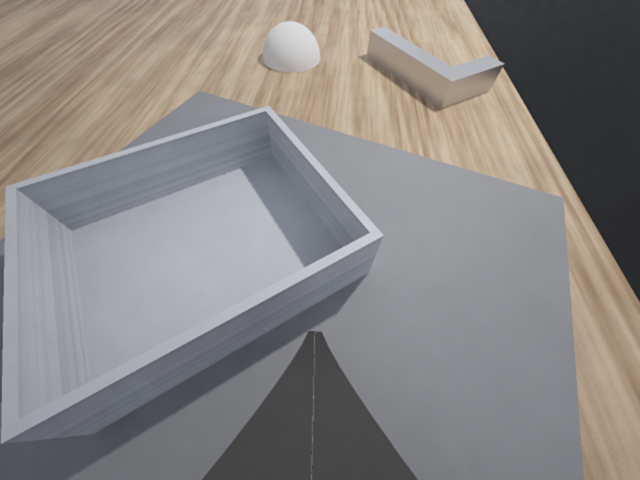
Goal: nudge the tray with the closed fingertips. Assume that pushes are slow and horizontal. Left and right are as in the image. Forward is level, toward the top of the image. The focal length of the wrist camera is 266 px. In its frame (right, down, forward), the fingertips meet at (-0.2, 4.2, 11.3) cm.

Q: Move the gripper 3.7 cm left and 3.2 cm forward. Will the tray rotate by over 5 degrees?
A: No
